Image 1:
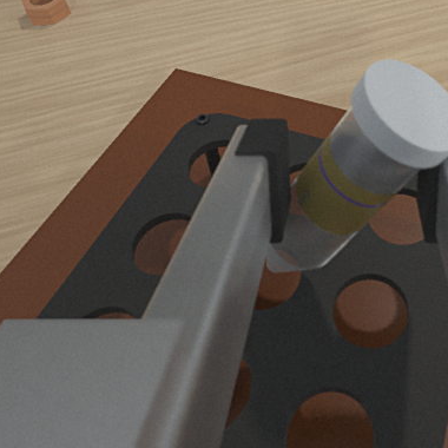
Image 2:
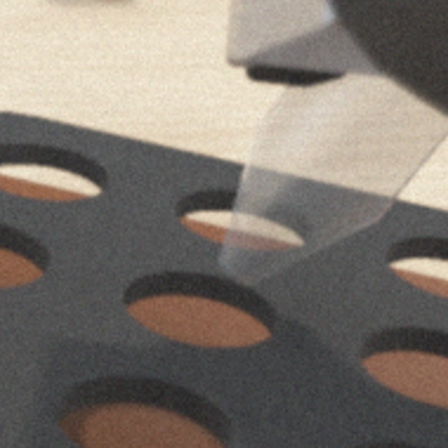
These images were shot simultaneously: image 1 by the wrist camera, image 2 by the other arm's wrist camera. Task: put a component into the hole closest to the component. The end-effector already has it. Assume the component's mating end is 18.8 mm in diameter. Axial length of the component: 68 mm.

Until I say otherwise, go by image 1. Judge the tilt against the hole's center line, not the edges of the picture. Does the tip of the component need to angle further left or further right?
Further right
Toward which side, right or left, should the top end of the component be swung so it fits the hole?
left
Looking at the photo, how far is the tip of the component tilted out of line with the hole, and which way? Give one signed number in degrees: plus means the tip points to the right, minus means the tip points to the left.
-28°
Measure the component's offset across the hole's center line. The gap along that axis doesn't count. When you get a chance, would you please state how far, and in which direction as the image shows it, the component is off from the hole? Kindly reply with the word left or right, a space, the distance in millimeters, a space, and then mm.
right 3.2 mm
